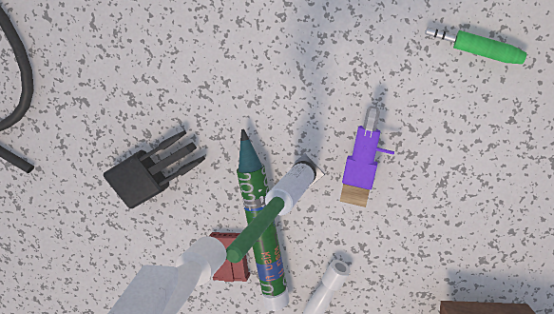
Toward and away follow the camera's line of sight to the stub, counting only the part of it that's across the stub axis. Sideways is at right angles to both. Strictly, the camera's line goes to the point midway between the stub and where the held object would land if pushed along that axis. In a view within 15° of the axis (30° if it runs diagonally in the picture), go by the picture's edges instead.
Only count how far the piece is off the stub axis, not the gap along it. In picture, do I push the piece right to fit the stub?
Yes
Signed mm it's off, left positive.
6.4 mm
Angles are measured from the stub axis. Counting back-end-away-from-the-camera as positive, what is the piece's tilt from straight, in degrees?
-2 degrees
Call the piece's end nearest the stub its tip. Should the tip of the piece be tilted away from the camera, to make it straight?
No
